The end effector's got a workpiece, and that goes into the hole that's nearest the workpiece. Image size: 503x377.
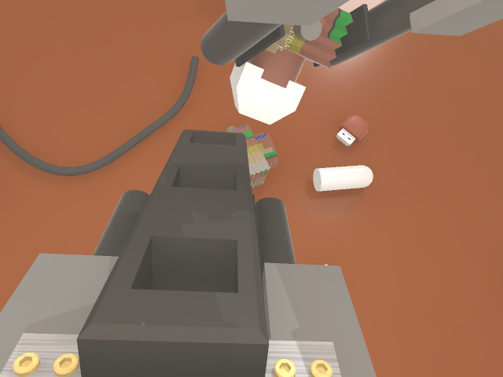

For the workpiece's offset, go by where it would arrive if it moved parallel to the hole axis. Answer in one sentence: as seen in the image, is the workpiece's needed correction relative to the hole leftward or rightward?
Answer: Its needed correction is leftward.

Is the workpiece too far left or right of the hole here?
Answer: right

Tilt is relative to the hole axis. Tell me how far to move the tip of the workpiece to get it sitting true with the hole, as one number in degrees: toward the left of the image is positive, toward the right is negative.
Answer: -18°

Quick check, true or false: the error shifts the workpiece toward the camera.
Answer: False

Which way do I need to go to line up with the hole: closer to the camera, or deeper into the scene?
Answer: Closer to the camera.

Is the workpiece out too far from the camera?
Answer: Yes
